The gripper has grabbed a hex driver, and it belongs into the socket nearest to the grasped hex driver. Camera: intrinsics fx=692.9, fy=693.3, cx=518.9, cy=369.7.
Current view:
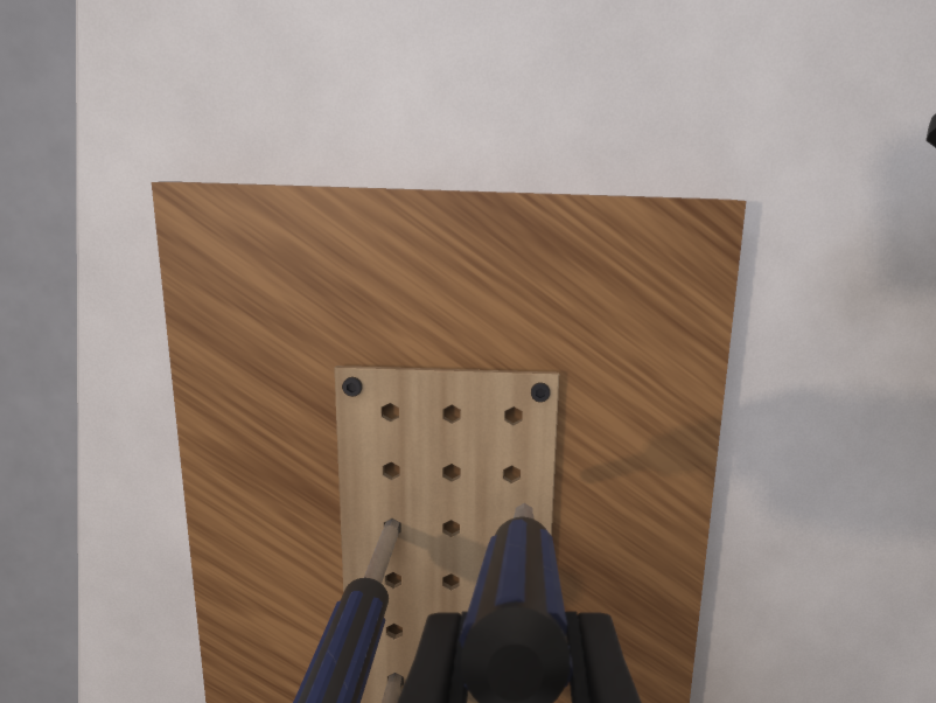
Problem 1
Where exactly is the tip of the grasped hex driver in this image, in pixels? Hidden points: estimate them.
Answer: [524, 512]
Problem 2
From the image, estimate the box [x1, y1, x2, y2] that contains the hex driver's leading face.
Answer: [515, 503, 532, 521]
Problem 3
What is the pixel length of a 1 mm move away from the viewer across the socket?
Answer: 3.0
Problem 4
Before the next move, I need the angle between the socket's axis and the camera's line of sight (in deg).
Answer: 24°
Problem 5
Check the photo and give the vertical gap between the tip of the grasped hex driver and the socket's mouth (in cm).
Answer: 3.30 cm
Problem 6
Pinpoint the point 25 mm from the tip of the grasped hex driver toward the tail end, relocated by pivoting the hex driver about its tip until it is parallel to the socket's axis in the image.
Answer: [524, 562]
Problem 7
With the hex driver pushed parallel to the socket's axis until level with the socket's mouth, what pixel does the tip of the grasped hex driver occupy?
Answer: [523, 463]
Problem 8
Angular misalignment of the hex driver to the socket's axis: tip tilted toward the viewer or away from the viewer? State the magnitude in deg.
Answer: away, 18°
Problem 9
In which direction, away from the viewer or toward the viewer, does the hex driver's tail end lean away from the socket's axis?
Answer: toward
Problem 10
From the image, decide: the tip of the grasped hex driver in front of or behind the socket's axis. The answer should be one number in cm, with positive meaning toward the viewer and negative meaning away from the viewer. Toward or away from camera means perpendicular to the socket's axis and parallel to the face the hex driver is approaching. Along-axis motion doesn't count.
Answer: 0.38
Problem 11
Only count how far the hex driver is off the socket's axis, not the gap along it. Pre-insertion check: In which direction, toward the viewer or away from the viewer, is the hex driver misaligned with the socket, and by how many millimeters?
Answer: Toward the viewer, 3.8 mm
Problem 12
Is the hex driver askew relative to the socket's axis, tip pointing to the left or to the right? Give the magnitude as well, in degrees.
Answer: right, 1°
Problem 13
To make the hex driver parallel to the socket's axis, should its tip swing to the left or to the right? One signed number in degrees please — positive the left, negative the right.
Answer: 1
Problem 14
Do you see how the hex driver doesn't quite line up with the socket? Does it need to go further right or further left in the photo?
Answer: It needs to go further left.
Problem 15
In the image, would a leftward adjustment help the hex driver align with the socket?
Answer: Yes
